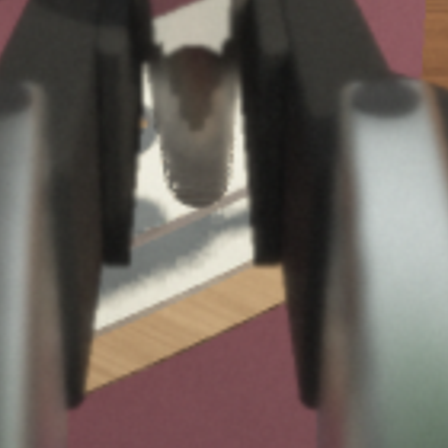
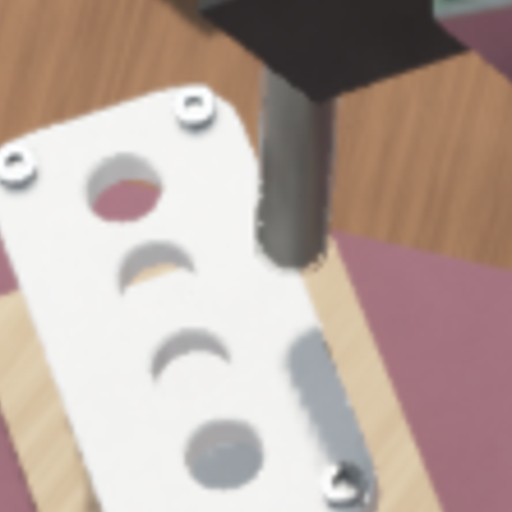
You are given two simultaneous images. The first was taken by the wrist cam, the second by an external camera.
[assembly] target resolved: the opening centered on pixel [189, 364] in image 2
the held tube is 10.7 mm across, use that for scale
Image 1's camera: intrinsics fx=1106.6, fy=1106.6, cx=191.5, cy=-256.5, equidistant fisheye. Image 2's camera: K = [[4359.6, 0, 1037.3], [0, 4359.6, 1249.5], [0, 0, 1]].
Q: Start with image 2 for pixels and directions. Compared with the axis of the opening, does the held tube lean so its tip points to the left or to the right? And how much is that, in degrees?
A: left, 10.1°

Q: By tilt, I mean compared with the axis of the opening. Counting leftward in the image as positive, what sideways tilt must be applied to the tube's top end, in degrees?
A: 10.1°

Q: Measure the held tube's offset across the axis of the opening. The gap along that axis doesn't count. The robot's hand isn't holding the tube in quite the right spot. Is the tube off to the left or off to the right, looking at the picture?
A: It's off to the right.

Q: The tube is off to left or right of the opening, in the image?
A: Right

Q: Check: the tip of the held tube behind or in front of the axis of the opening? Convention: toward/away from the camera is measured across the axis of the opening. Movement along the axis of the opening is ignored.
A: behind

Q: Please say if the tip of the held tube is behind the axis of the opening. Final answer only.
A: yes

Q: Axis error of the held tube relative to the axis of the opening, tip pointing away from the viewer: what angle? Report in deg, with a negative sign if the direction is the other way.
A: 5.1

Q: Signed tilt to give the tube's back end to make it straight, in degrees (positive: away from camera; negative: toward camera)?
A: +5.1°
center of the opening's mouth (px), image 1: x=123, y=128
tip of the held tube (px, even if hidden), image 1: x=198, y=177
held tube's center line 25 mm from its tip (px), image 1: x=196, y=141
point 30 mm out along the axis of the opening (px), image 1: x=113, y=45
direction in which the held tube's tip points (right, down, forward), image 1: [0.01, 0.57, 0.82]
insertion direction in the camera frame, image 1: [0.00, 0.72, 0.70]
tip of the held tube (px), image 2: x=290, y=248
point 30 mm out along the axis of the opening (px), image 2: x=150, y=247
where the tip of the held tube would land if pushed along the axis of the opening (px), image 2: x=303, y=294
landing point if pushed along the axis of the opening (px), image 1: x=198, y=204

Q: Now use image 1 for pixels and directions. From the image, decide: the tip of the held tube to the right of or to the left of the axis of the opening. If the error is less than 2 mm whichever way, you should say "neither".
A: right

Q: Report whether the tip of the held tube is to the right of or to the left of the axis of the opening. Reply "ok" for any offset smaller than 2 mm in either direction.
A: right

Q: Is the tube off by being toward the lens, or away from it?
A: Toward the lens, 16 mm.

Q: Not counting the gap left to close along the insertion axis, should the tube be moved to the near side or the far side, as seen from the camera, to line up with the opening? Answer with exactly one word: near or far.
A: far
